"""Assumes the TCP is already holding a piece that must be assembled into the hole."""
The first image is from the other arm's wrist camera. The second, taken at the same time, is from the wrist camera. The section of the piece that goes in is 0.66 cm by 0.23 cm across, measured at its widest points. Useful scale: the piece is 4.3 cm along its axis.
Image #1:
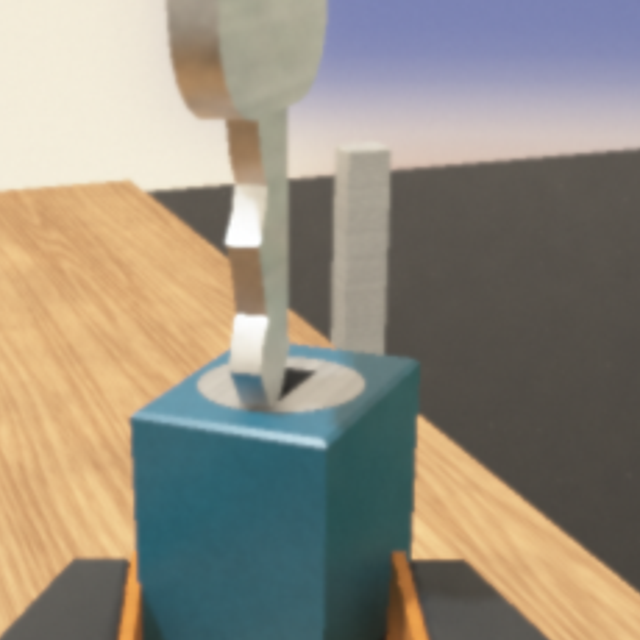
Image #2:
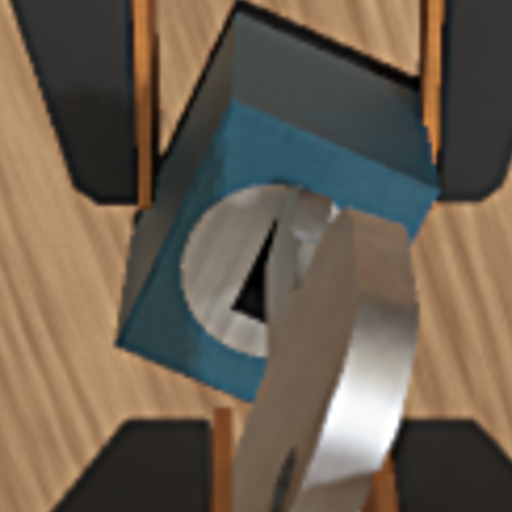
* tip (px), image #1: (259, 400)
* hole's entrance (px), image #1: (280, 383)
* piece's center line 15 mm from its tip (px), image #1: (256, 193)
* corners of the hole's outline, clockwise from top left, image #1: (241, 396), (281, 367), (318, 371), (279, 402)
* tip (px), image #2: (298, 215)
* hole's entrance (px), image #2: (273, 272)
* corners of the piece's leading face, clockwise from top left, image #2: (287, 197), (319, 207), (309, 233), (277, 223)
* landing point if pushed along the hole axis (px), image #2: (298, 214)
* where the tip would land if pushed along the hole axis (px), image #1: (259, 403)
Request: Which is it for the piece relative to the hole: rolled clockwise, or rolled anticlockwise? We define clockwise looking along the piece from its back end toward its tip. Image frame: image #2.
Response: anticlockwise
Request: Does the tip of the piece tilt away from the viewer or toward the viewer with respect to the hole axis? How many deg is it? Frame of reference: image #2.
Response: 2 degrees toward
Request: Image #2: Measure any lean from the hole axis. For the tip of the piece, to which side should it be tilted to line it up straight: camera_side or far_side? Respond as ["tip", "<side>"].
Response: ["tip", "far_side"]
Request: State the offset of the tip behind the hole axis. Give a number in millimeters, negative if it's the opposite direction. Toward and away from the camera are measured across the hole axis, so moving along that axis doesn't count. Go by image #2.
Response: -4
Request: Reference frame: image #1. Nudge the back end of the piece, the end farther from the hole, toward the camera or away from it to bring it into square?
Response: Toward the camera
